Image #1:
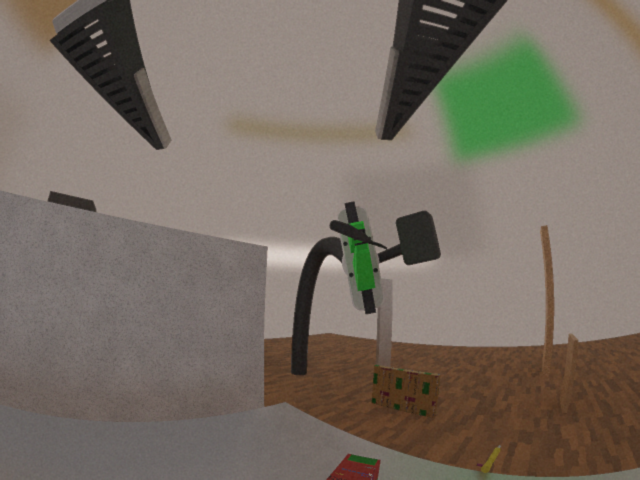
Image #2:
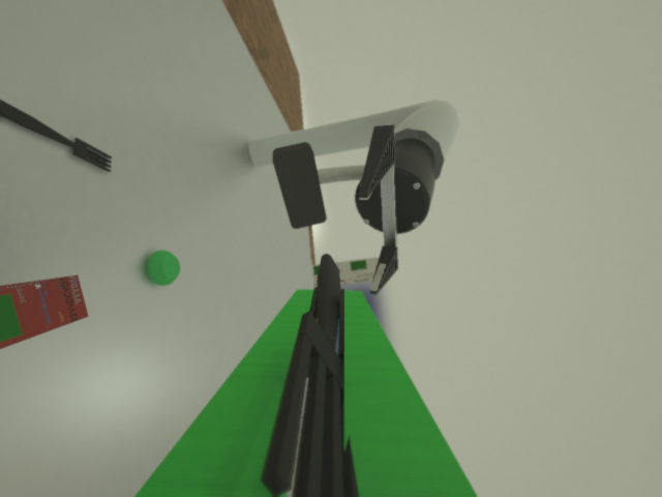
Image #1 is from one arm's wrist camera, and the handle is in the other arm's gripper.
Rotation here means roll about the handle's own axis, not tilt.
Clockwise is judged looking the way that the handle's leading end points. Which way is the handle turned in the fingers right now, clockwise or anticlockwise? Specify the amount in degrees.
Anticlockwise, 31.2°
